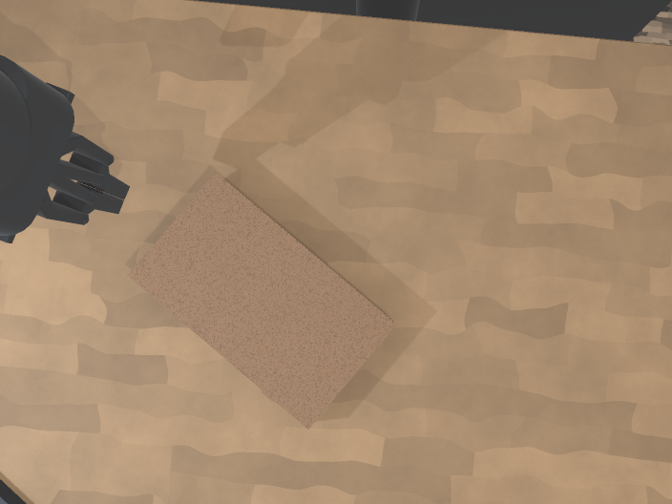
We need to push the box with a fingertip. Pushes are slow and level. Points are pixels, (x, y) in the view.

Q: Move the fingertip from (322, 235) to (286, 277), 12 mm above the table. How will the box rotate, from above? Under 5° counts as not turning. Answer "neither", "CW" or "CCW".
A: neither
